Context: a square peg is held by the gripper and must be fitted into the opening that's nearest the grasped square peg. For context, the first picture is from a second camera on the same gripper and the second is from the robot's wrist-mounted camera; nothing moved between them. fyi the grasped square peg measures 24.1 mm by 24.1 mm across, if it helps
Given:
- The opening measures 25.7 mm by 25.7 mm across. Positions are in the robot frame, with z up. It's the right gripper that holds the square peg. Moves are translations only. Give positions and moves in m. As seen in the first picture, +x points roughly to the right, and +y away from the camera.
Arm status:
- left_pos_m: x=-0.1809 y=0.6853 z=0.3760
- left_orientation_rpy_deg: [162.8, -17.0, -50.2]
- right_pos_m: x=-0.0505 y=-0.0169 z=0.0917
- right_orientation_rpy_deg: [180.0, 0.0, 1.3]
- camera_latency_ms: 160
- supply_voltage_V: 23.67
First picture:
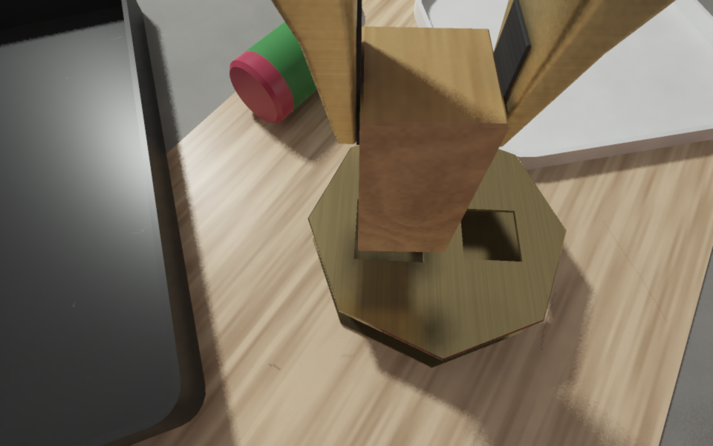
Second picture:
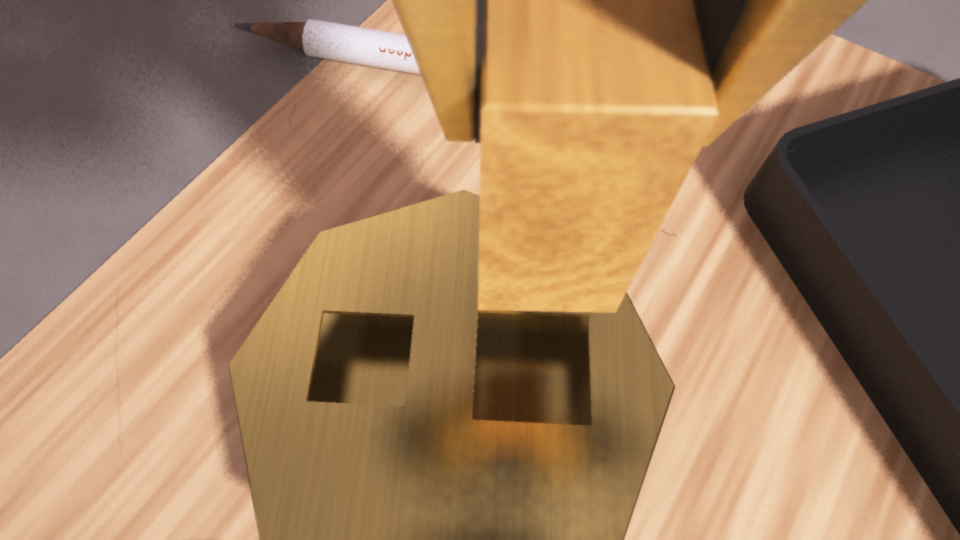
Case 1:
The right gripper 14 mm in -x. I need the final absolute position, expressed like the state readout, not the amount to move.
x=-0.0645 y=-0.0169 z=0.0917

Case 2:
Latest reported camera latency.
160 ms
